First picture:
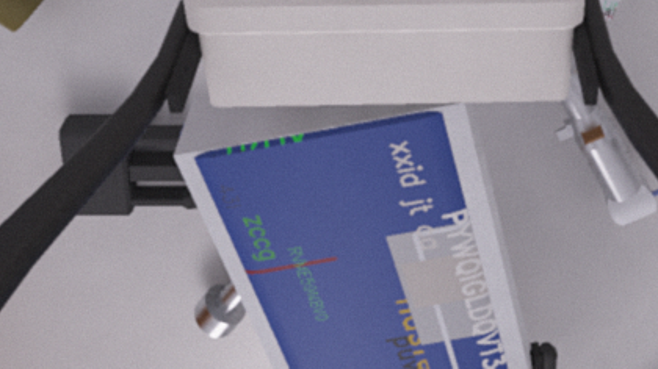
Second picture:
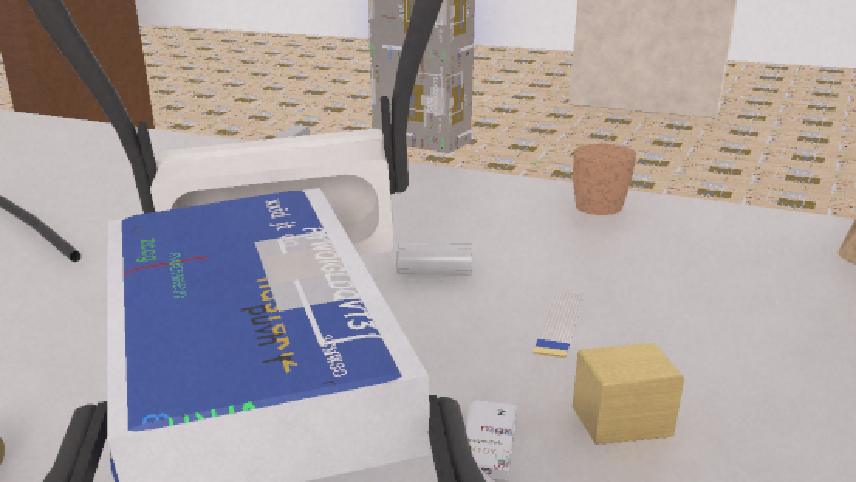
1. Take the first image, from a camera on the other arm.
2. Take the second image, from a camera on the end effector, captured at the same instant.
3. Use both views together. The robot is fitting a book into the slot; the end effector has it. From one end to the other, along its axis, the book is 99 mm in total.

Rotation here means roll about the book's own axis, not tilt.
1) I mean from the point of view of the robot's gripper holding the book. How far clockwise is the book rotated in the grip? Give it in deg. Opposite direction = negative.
-5
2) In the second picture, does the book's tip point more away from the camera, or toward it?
Away
